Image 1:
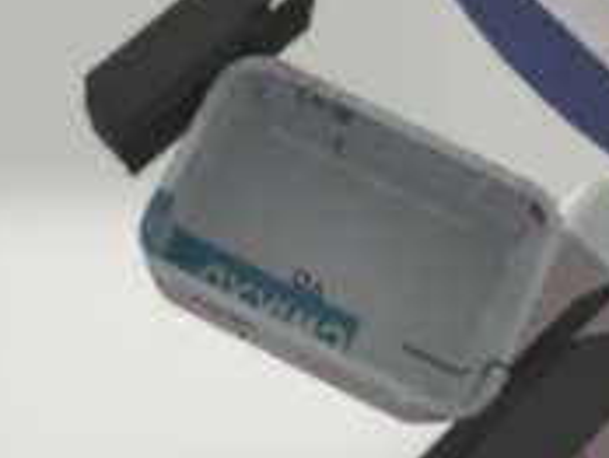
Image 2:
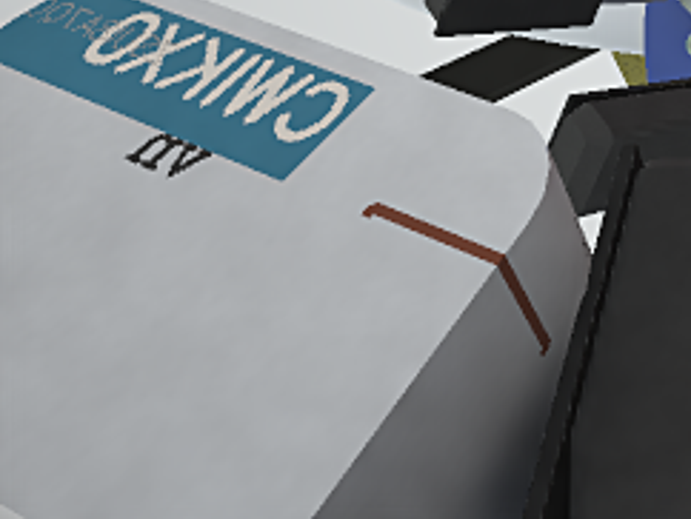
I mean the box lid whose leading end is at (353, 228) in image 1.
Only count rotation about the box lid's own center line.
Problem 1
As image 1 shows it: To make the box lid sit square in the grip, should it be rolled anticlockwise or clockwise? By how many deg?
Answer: 21° clockwise

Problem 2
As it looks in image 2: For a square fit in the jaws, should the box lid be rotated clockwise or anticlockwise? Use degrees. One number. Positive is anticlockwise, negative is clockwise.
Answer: 21

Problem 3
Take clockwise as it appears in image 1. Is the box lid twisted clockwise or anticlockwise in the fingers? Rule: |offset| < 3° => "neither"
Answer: Anticlockwise
